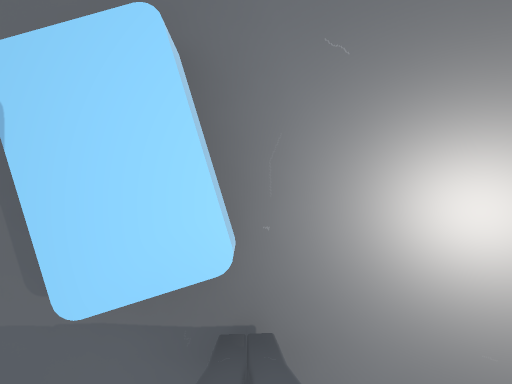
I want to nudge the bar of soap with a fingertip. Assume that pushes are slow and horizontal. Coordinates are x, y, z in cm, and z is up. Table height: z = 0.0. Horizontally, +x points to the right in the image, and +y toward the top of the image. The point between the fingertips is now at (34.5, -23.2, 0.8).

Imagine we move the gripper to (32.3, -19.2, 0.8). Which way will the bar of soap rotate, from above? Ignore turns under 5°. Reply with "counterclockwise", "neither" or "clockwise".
neither
